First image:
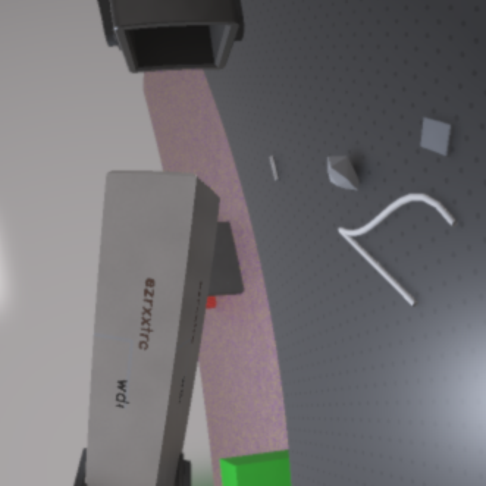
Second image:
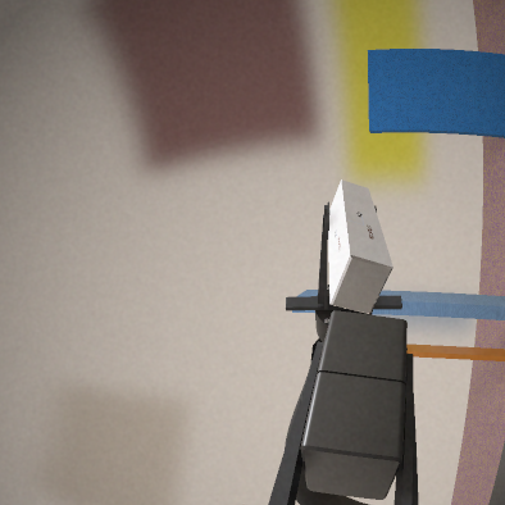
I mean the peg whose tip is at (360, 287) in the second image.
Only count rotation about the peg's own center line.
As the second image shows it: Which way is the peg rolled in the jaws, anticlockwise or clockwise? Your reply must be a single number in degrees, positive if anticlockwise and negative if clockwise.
-18
